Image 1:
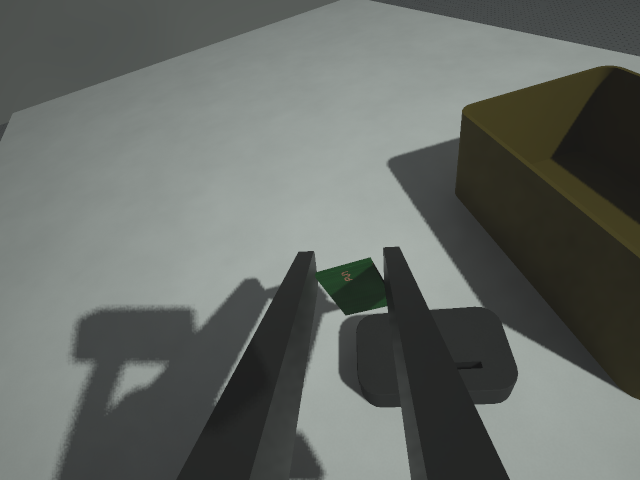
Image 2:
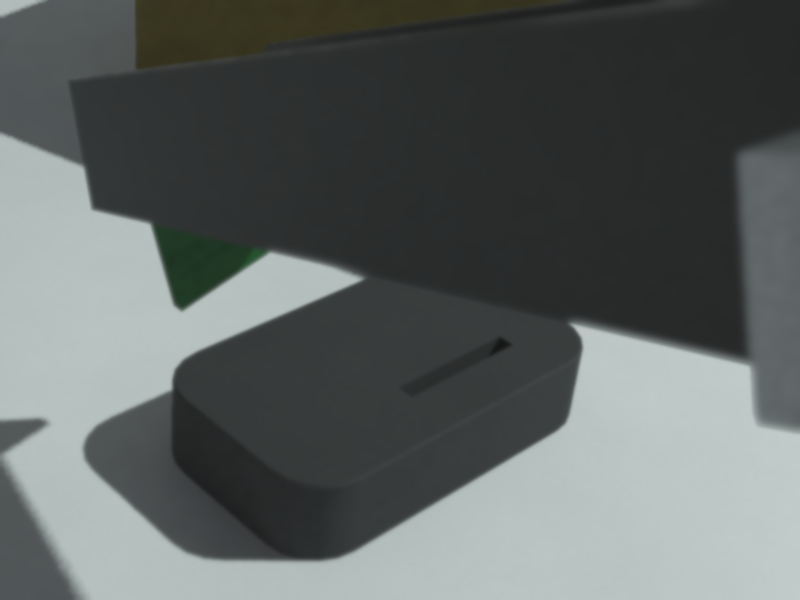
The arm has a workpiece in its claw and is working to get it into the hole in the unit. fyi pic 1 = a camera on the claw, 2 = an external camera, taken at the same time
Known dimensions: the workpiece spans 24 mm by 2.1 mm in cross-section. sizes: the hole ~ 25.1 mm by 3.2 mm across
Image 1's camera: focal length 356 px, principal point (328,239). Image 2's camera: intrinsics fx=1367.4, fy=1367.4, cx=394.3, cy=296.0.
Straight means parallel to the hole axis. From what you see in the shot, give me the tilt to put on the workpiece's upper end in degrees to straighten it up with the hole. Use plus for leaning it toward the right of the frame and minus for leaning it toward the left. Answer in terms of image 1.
15°

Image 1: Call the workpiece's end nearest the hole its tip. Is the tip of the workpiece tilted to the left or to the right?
The tip is tilted to the right.

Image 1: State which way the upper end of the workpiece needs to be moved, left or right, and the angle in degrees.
Right, 15 degrees

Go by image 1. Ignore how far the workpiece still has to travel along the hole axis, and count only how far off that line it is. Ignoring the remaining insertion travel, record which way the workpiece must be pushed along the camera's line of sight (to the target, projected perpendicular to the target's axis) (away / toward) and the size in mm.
Toward, 15.2 mm

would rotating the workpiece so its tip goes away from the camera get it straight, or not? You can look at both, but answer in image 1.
no

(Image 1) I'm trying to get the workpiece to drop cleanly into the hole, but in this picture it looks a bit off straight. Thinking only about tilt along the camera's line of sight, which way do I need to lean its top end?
Away from the camera

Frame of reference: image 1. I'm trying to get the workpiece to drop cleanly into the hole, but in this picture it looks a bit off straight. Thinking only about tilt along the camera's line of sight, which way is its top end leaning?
Toward the camera

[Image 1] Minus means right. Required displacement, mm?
-35.1 mm

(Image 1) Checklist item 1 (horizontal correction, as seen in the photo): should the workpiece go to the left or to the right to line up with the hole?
Right
